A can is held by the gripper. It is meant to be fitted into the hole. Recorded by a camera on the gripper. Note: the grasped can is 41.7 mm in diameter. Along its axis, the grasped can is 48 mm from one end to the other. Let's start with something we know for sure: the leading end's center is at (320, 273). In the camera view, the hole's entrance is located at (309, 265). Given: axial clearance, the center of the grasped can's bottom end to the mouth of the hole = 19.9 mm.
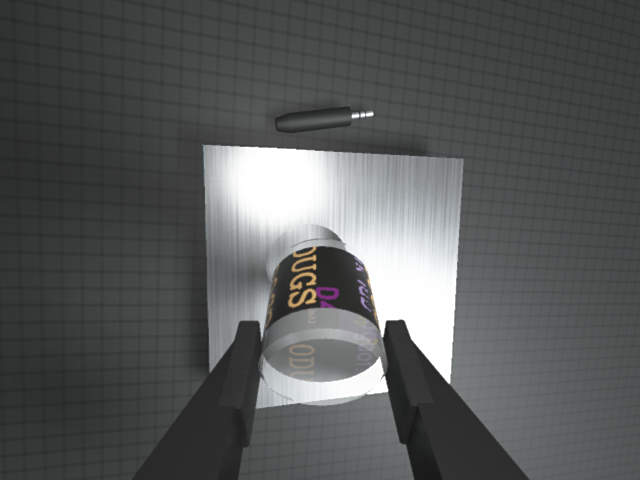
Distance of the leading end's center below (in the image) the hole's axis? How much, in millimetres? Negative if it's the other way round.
-0.1
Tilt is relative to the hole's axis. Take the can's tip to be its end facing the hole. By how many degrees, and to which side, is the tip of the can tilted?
10° to the right
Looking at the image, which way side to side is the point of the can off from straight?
Right
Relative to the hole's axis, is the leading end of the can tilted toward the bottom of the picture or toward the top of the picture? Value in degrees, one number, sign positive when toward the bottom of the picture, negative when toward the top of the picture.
-29
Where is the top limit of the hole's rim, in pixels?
(308, 223)
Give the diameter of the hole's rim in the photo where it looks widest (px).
84
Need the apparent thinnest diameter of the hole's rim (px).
80
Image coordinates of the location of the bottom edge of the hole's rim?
(309, 306)
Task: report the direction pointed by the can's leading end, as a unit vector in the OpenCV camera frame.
[-0.01, -0.58, 0.81]
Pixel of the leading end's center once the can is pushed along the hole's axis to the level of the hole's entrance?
(312, 265)
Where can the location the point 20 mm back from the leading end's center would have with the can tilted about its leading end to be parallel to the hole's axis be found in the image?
(332, 285)
